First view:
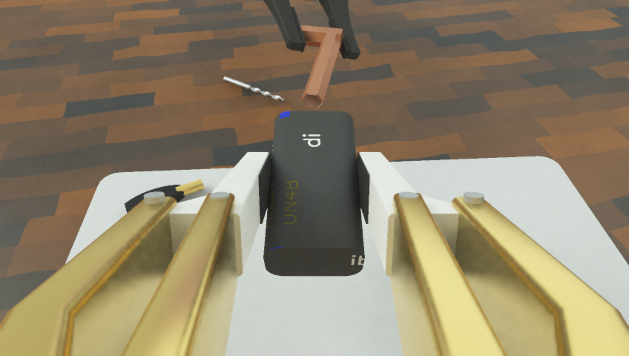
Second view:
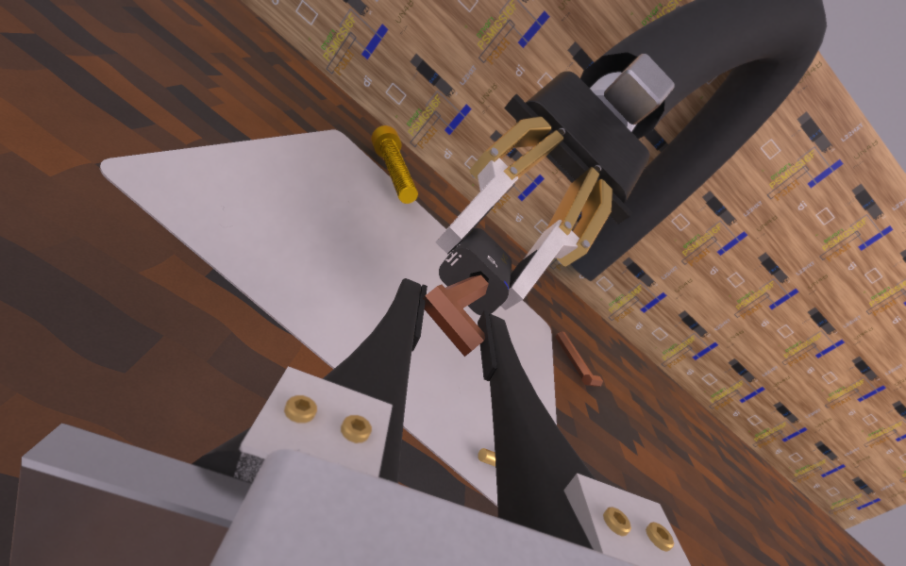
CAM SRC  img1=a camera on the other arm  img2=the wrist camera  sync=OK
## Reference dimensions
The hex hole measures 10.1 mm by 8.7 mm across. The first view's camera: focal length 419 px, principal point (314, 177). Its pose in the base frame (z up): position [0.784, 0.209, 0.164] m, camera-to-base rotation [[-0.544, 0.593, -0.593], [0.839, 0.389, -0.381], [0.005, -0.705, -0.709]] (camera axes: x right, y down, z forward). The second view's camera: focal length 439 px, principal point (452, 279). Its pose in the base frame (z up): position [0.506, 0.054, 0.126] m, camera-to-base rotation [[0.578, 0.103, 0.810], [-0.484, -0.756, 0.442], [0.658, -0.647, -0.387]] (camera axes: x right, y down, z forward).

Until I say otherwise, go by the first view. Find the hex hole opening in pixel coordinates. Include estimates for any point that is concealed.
(311, 125)
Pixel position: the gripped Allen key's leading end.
(312, 101)
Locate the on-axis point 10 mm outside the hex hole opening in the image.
(311, 108)
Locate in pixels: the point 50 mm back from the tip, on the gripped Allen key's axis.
(332, 36)
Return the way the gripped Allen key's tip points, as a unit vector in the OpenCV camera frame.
[-0.20, 0.76, -0.62]
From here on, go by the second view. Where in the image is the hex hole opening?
(478, 281)
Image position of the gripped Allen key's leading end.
(478, 285)
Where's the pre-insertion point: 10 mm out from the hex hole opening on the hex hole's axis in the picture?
(475, 287)
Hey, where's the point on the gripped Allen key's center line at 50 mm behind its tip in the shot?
(438, 305)
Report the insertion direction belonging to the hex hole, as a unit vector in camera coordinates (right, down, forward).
[0.15, -0.26, 0.96]
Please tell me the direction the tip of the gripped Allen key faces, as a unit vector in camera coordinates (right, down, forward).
[0.30, -0.11, 0.95]
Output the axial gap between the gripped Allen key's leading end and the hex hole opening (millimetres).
12 mm
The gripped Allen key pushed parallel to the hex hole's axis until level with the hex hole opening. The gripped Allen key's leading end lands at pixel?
(480, 278)
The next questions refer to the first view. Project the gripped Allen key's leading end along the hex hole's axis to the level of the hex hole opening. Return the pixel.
(312, 121)
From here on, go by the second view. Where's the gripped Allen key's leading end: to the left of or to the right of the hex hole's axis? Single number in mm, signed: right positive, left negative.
1
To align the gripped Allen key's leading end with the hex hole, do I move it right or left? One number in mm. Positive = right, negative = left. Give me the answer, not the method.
-1
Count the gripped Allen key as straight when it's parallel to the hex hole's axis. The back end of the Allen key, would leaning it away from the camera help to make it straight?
Yes
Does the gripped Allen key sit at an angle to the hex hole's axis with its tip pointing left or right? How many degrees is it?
right, 11°
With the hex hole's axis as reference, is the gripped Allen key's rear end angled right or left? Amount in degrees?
left, 11°
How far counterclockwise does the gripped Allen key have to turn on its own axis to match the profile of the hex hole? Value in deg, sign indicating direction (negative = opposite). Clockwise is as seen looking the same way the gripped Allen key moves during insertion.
2
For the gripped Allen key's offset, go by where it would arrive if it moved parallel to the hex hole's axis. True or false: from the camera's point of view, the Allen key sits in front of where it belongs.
True
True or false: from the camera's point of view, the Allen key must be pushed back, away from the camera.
True
